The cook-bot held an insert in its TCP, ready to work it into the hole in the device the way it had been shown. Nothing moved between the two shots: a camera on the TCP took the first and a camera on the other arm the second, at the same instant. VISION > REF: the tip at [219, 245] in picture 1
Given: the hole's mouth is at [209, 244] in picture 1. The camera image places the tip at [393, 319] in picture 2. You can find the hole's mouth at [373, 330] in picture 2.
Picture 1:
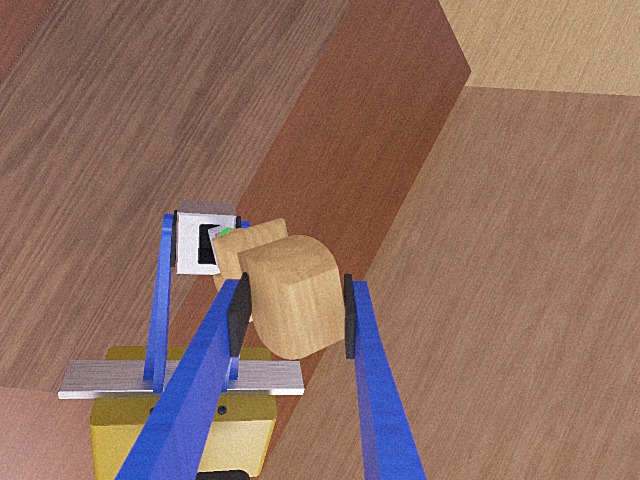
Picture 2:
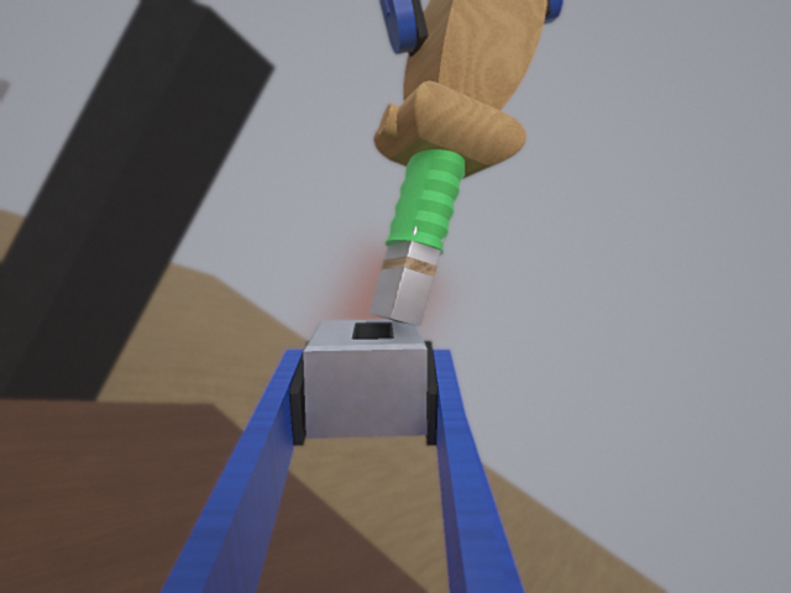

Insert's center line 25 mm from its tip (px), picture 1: [241, 260]
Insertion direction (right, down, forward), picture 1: [-0.22, -0.37, 0.90]
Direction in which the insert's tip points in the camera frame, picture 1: [-0.51, -0.19, 0.84]
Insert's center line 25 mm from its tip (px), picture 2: [423, 209]
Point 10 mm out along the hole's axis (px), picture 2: [372, 283]
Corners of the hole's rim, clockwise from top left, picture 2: [357, 322], [389, 322], [391, 338], [354, 339]
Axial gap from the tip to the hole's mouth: 2.0 mm
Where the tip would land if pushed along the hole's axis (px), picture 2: [393, 329]
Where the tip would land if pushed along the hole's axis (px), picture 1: [219, 243]
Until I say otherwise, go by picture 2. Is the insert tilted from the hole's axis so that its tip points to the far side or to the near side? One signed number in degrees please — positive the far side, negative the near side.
-12
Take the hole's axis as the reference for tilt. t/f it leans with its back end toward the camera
false
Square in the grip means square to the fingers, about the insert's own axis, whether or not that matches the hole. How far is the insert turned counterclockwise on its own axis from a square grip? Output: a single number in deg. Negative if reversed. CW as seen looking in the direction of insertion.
12
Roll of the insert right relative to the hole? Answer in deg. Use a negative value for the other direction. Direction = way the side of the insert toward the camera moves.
15
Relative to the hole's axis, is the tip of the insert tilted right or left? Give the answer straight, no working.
Left
